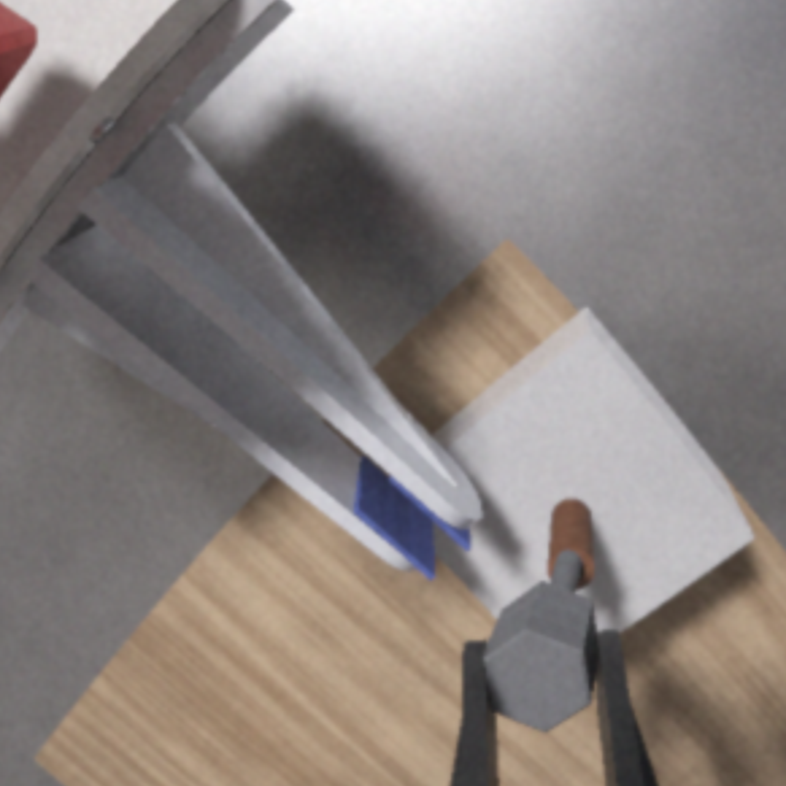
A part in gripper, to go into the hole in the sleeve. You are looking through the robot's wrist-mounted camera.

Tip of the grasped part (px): [569, 562]
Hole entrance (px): [570, 569]
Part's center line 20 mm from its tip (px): [557, 603]
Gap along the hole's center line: 0.14 cm
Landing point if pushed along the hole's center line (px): [569, 559]
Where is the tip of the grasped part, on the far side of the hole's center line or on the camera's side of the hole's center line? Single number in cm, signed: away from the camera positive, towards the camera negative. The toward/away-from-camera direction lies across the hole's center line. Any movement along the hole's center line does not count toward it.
-0.23
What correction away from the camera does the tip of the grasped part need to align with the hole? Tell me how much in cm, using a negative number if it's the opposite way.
0.23
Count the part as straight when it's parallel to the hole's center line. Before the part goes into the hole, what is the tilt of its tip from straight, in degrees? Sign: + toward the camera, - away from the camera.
-2°
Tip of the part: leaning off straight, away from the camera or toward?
Away
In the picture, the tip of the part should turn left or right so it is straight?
left
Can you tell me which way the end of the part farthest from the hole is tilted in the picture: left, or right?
Left
